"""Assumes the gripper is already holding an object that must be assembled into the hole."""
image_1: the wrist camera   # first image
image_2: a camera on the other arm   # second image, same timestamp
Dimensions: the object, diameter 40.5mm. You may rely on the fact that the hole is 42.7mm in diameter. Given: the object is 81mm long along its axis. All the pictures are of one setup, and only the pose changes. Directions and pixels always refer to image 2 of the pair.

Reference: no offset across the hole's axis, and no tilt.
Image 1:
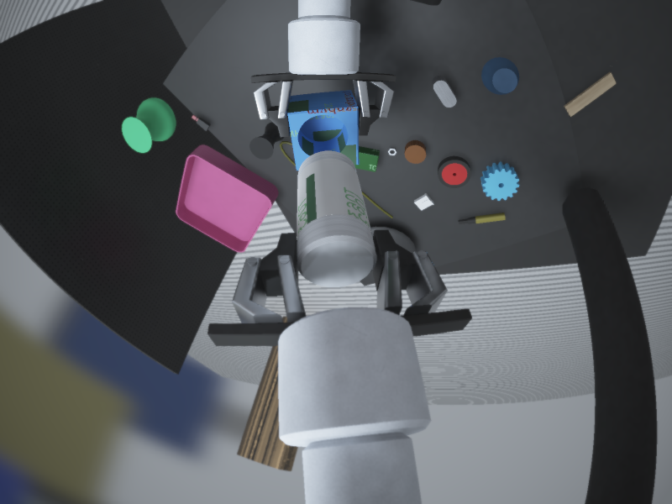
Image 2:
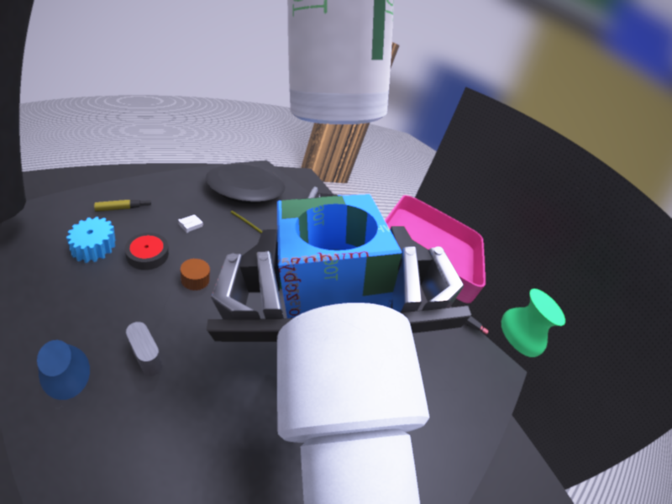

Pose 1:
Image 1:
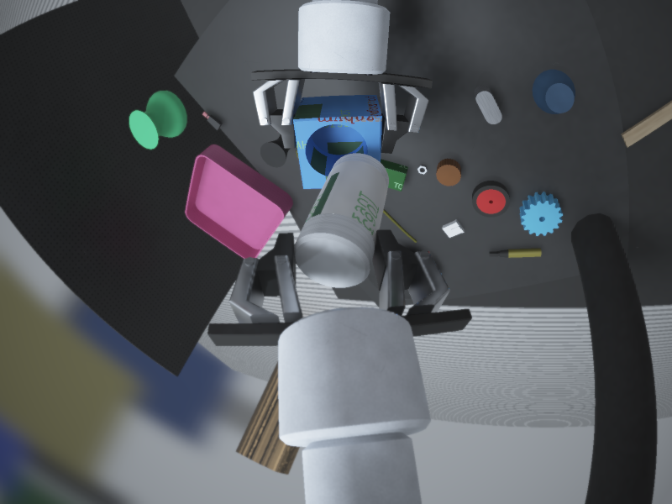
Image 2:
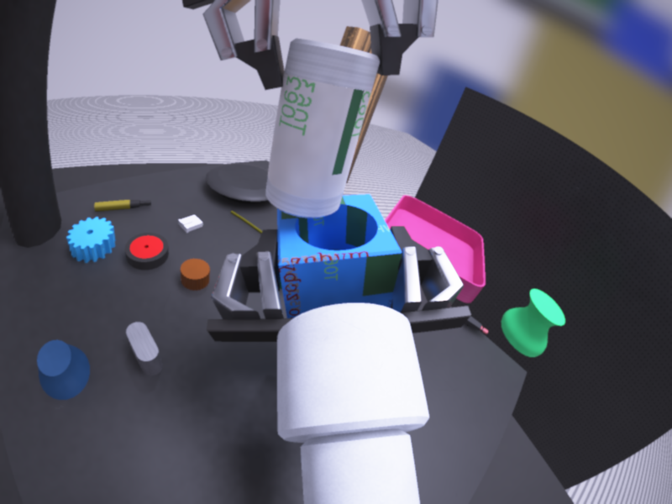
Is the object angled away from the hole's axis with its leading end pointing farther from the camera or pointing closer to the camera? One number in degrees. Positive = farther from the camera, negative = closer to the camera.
0
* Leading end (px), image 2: (302, 199)
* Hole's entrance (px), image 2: (336, 224)
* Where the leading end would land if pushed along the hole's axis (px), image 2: (303, 210)

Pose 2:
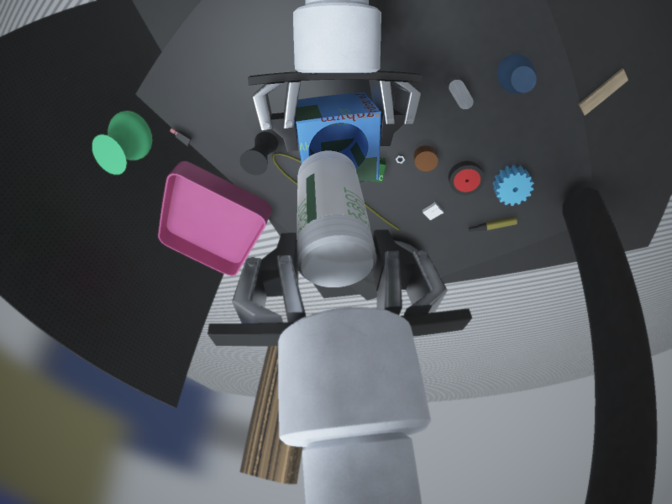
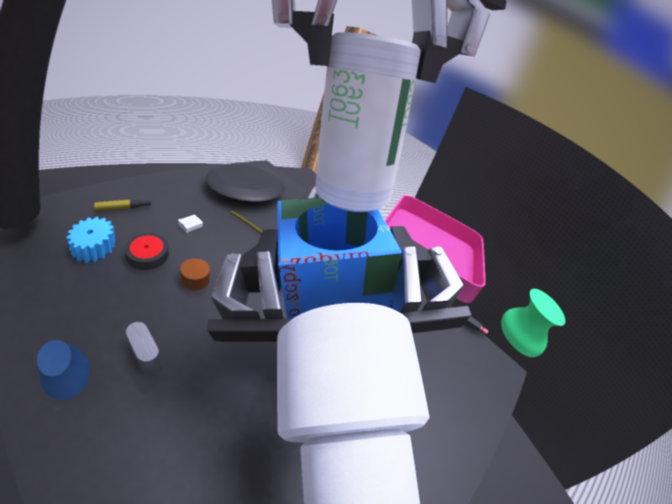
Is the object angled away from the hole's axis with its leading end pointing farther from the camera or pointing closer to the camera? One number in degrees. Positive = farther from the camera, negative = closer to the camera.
-1
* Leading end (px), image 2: (352, 194)
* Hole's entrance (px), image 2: (336, 224)
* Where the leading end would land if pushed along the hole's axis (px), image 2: (352, 210)

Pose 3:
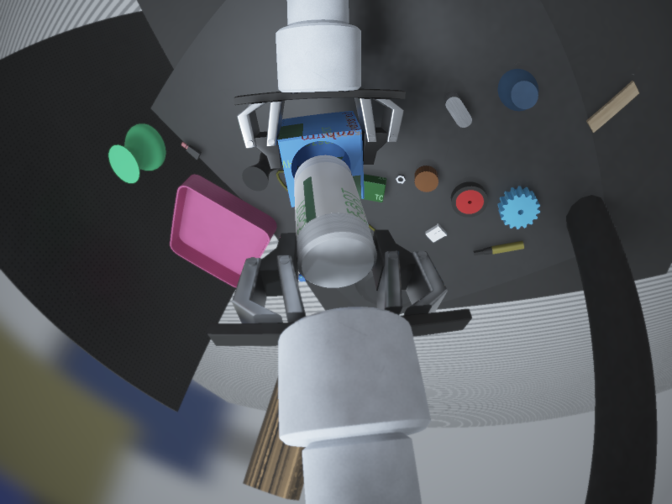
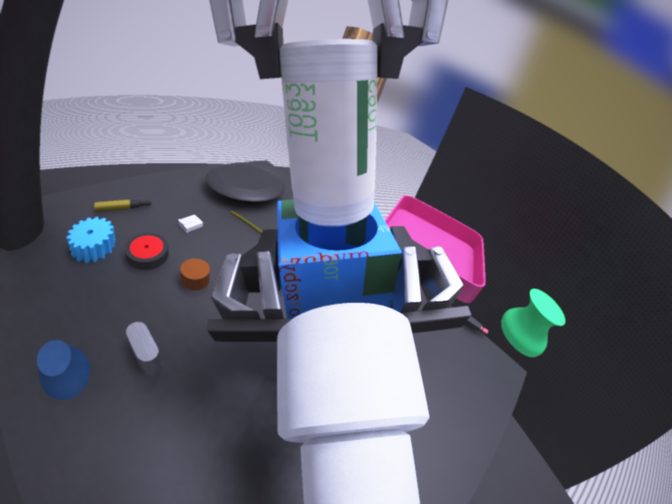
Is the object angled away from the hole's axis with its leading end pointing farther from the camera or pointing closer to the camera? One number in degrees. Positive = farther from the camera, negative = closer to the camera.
-1
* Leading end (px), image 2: (334, 207)
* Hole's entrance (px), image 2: (336, 224)
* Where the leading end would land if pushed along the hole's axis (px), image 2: (334, 219)

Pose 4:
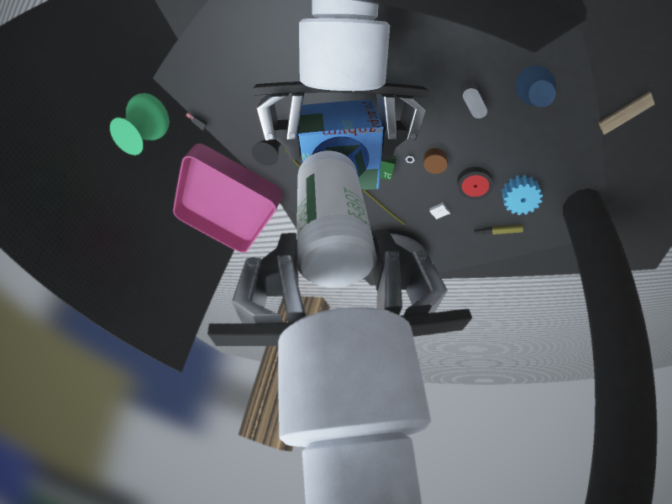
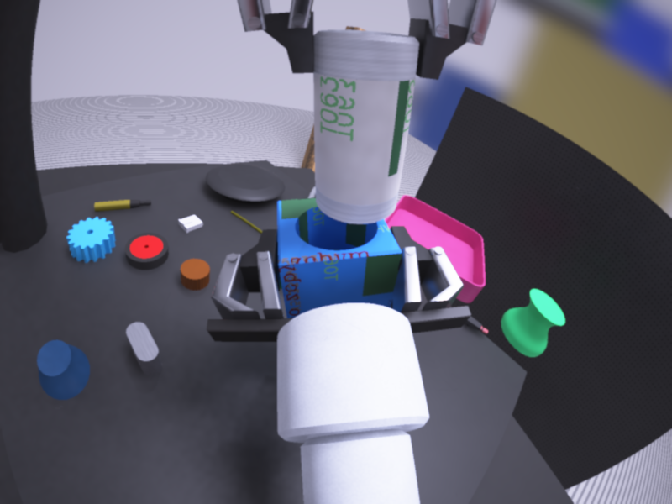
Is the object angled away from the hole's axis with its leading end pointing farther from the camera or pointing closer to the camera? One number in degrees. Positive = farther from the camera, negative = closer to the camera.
5
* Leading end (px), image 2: (356, 201)
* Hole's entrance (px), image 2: (336, 224)
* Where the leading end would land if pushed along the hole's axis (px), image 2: (354, 221)
